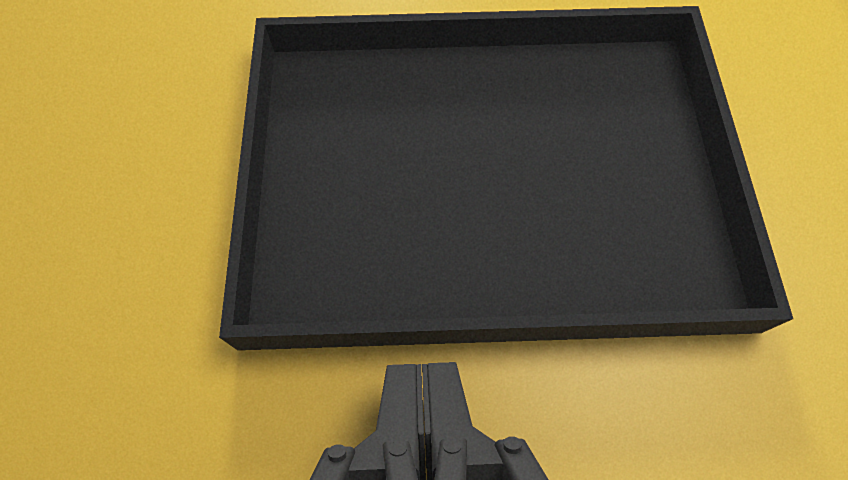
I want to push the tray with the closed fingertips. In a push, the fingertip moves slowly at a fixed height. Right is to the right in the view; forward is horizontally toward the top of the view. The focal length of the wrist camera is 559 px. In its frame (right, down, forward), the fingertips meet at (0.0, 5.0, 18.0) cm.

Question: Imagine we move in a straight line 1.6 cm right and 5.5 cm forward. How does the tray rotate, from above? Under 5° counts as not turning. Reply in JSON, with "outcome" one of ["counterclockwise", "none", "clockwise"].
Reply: {"outcome": "none"}

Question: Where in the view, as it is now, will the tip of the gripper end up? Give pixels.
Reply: (467, 237)

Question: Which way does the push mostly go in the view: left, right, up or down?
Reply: up

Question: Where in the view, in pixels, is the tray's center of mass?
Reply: (487, 169)

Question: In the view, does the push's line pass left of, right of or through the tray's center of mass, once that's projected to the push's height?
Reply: Through it

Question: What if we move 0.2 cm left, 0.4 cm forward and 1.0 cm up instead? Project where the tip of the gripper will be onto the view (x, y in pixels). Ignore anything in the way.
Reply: (415, 377)
